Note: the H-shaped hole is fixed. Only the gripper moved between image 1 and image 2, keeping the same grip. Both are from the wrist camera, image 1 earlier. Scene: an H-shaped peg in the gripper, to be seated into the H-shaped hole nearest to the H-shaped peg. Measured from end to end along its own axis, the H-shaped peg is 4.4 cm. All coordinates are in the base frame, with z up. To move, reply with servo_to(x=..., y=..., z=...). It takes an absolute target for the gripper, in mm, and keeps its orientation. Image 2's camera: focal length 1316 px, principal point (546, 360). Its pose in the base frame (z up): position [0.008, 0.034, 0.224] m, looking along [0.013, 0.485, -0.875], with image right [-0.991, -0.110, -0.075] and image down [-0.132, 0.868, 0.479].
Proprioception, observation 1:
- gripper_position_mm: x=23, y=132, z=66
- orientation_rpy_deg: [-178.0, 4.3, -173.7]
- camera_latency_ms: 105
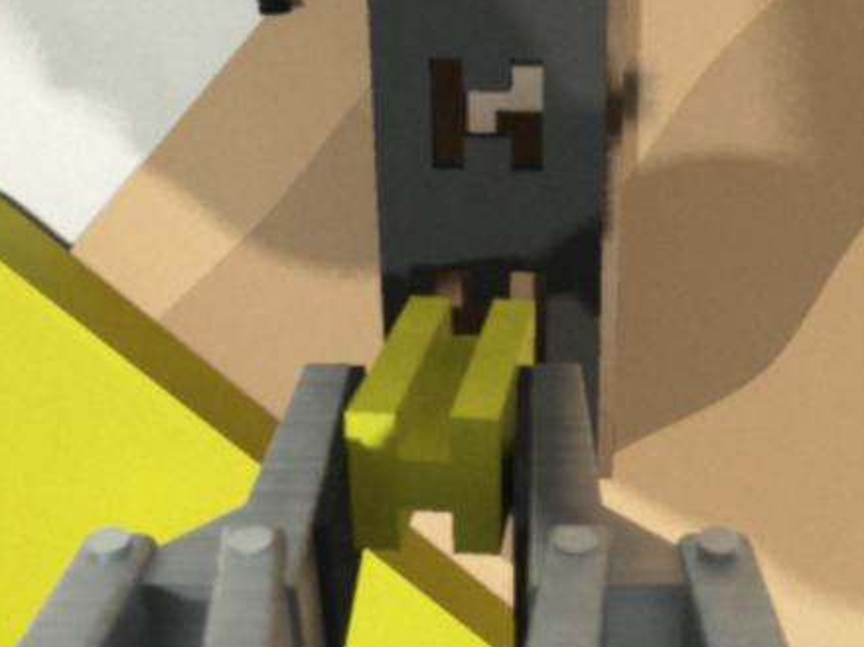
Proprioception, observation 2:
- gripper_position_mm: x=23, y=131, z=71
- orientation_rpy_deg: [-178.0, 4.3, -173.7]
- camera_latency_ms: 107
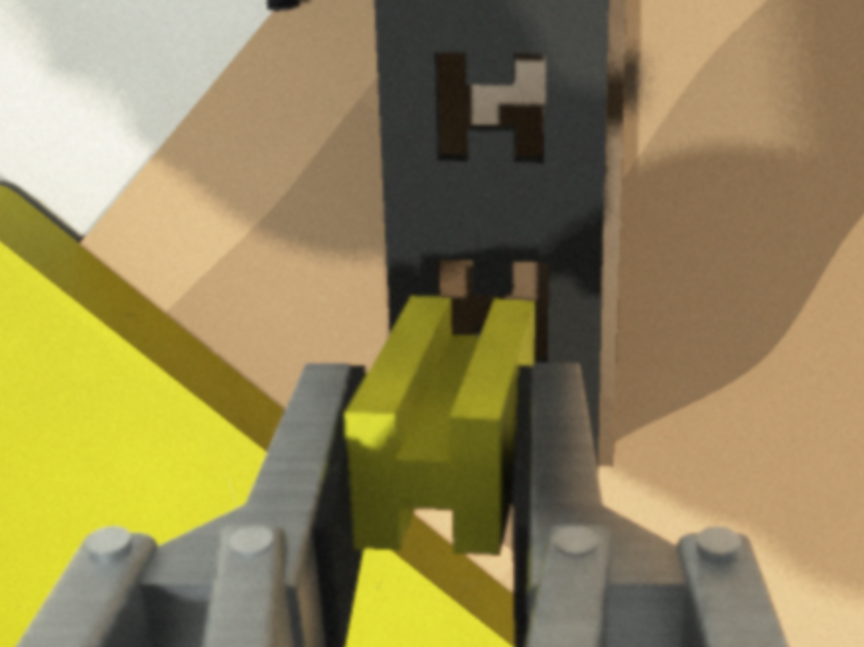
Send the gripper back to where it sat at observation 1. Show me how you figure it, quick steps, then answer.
Now at x=23, y=131, z=71
Move by x=0, y=1, z=-5
x: 23 + 0 = 23
y: 131 + 1 = 132
z: 71 - 5 = 66
So: servo_to(x=23, y=132, z=66)
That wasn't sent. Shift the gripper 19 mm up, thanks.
servo_to(x=23, y=131, z=90)
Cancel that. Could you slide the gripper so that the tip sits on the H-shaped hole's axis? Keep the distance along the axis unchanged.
servo_to(x=22, y=132, z=71)
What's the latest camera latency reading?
107 ms
